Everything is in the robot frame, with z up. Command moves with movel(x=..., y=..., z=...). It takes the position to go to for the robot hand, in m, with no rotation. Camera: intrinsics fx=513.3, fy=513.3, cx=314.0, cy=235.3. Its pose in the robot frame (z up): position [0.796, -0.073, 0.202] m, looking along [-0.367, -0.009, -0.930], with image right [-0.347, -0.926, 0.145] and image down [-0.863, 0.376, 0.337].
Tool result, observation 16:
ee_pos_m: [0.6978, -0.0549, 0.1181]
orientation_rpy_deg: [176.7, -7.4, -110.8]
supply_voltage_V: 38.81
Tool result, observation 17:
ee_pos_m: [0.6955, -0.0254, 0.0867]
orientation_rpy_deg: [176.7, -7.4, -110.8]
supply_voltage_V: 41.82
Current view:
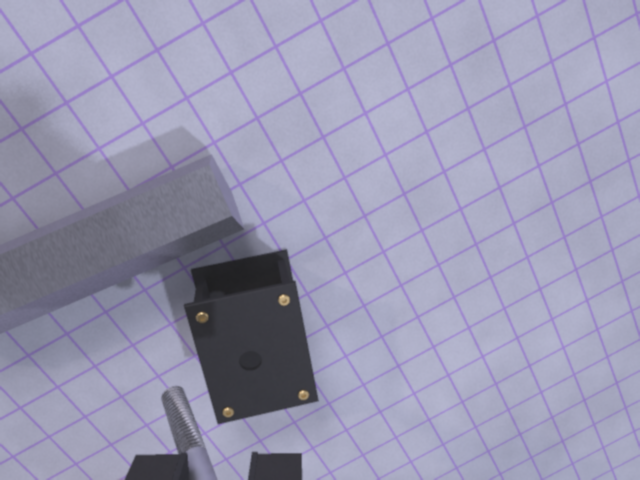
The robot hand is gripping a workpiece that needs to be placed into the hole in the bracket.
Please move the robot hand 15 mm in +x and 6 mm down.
movel(x=0.7105, y=-0.0254, z=0.0807)
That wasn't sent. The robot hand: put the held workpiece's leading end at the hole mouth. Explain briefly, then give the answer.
Now at [0.6955, -0.0254, 0.0867]
Move by [-0.0116, -0.0236, -0.0199]
x: 0.6955 - 0.0116 = 0.6839
y: -0.0254 - 0.0236 = -0.0490
z: 0.0867 - 0.0199 = 0.0668
Final answer: movel(x=0.6839, y=-0.0490, z=0.0668)
